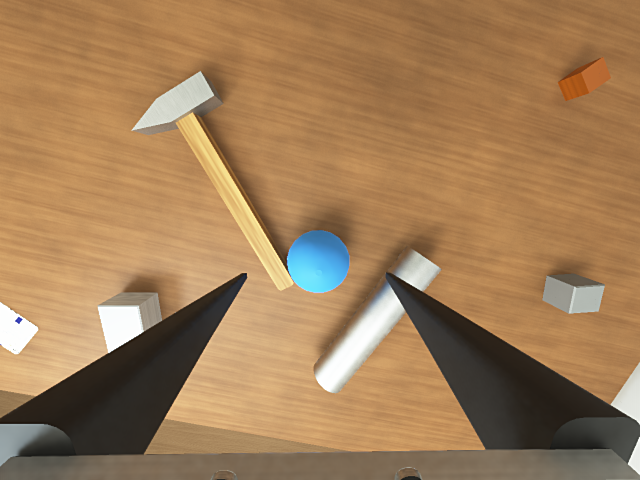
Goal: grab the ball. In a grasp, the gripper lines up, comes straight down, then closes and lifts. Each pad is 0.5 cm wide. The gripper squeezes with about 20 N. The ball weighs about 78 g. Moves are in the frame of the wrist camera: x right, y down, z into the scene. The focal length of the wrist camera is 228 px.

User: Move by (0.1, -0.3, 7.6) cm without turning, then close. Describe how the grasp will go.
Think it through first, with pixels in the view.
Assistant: Open fingertips: (271, 260) and (365, 260)
Their height above the table: 2.6 cm
Way in: clear.
The fingers overlap it by 3.7 cm from their tips.
Width at the pads: 6.2 cm
Once gripped, the pads press on it head-on.
Weight: about 78 g
Center of mass: (318, 261), 0.2 cm horizontally from the middle of where it's gripped
The pads can hold that.
Answer: It's held firmly, and lifts cleanly.
